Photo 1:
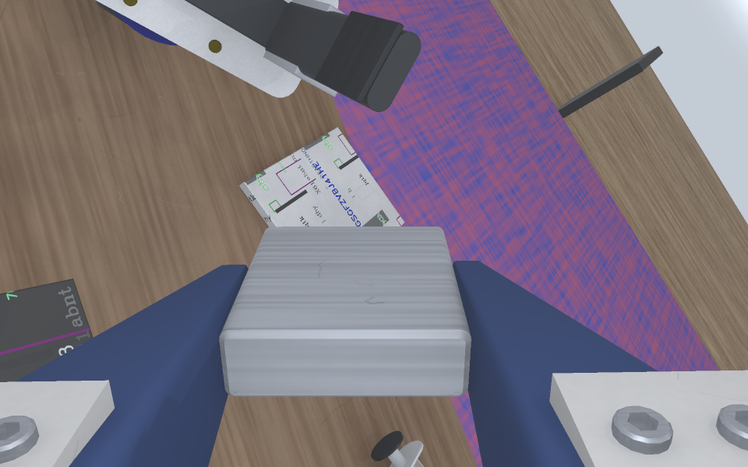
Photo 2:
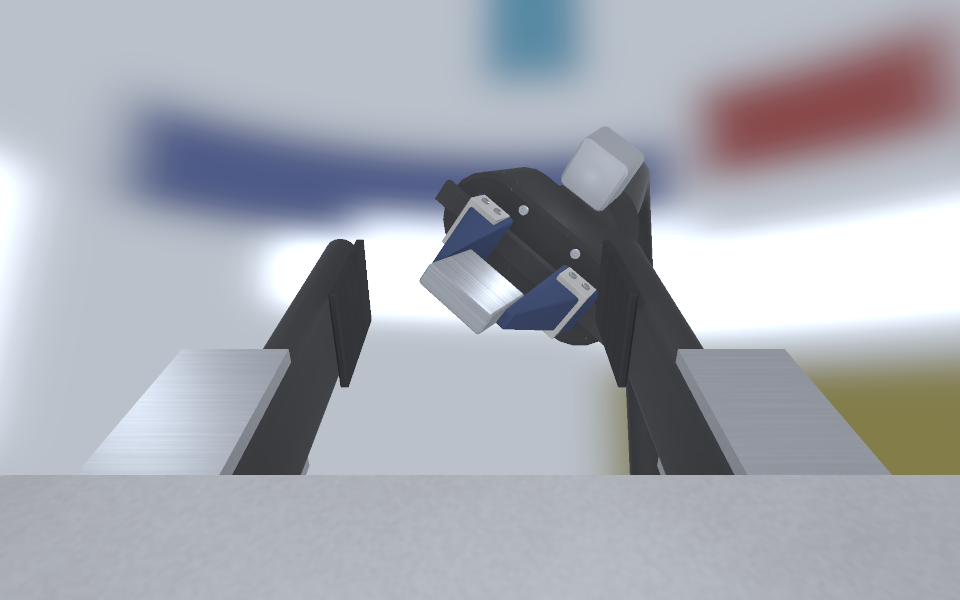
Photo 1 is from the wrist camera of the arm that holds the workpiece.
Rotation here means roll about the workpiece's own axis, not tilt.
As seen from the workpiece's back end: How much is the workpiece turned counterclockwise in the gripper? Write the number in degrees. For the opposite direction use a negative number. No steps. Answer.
-1
